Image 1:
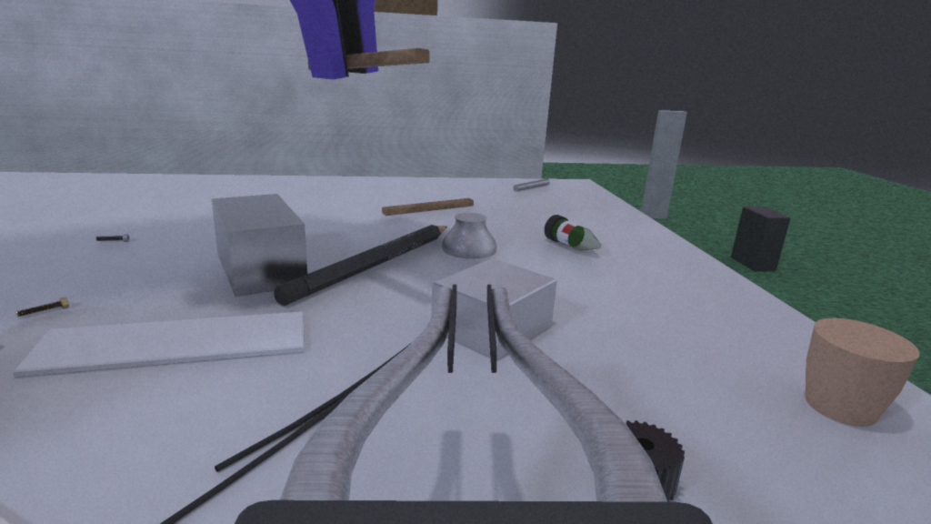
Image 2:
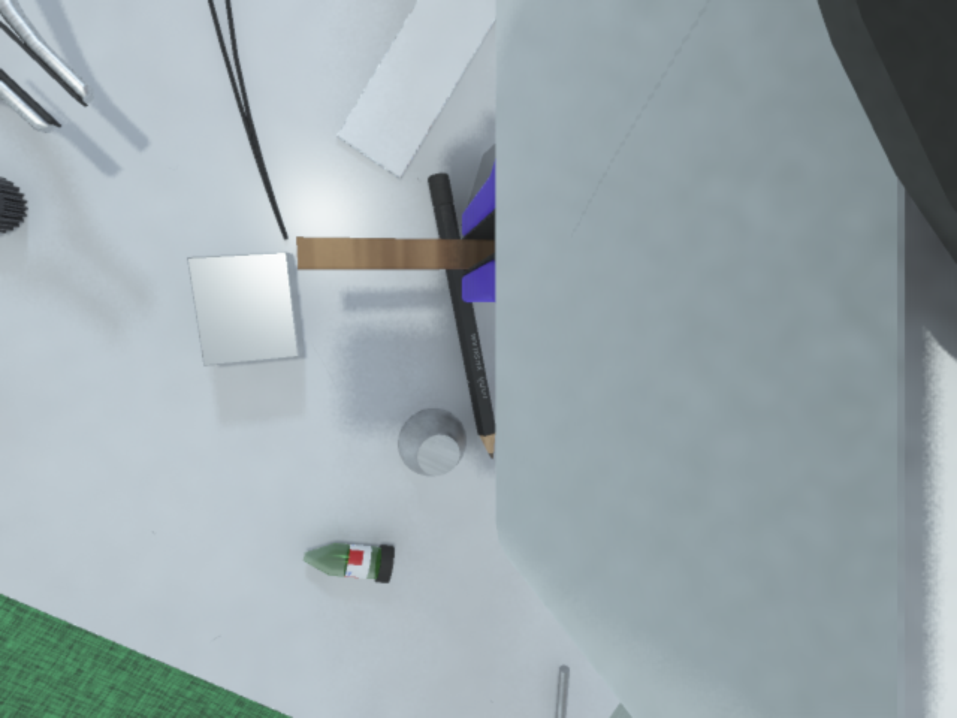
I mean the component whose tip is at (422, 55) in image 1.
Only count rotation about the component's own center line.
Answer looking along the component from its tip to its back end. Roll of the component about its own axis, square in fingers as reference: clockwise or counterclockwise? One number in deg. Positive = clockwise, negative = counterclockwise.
11
